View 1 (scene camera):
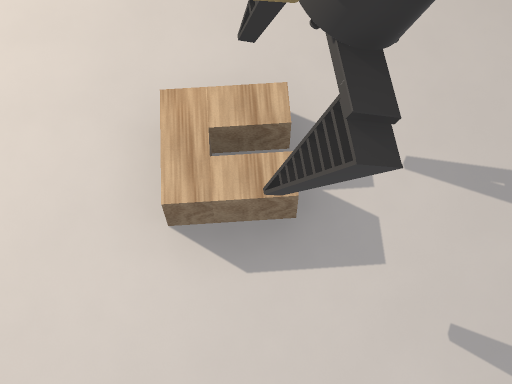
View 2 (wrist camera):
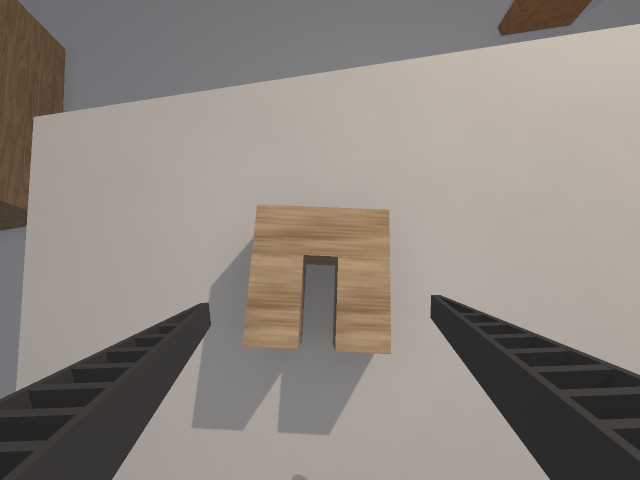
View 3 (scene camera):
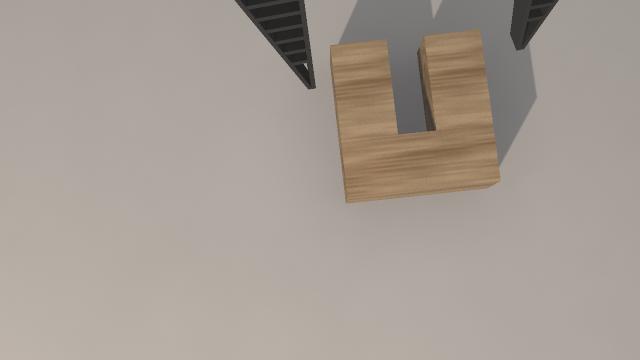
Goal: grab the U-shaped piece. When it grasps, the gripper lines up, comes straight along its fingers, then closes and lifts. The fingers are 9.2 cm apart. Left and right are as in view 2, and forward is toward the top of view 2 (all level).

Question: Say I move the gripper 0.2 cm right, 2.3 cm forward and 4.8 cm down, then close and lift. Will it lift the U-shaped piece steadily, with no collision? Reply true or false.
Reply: true
